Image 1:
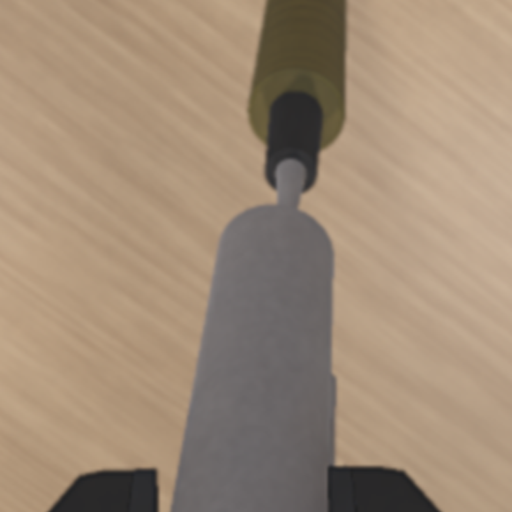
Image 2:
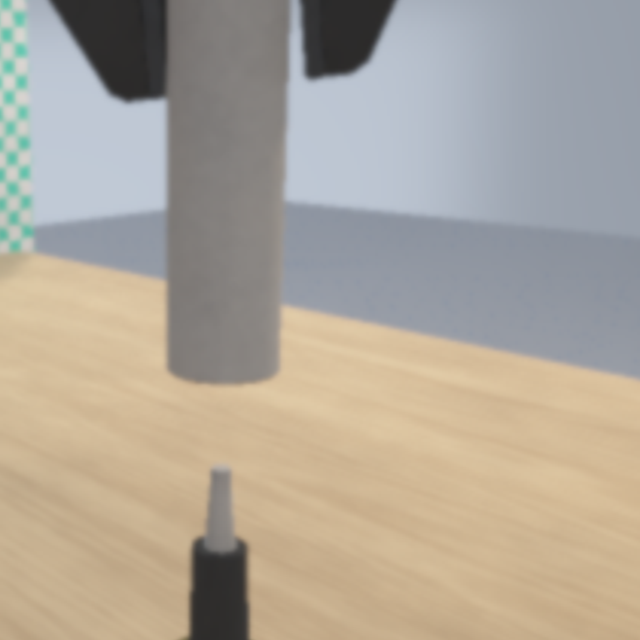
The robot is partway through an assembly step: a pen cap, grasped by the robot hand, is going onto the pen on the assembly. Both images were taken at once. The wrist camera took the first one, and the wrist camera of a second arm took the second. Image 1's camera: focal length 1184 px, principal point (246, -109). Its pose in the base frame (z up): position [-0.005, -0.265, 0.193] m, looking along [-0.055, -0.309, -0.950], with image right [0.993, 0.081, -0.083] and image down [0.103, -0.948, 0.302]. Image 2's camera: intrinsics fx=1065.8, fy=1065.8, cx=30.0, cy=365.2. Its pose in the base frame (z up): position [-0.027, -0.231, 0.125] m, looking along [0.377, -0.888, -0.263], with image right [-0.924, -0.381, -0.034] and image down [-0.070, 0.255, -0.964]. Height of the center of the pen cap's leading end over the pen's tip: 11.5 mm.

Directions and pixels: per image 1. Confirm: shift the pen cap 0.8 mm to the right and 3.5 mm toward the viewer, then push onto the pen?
Not yet. That move goes the wrong way. Shift the pen cap 0.8 mm to the right and 3.5 mm away from the viewer. Then slide it straight on.
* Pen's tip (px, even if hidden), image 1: (286, 217)
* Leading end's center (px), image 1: (275, 252)
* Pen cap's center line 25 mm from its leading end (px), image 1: (255, 453)
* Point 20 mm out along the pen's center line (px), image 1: (275, 343)
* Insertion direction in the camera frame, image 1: [0.08, -0.30, 0.95]
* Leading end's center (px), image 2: (222, 371)
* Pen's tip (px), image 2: (220, 467)
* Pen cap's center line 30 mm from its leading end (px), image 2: (227, 55)
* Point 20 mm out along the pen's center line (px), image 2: (223, 279)
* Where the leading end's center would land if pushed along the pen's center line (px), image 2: (220, 480)
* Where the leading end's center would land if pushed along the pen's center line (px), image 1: (282, 187)
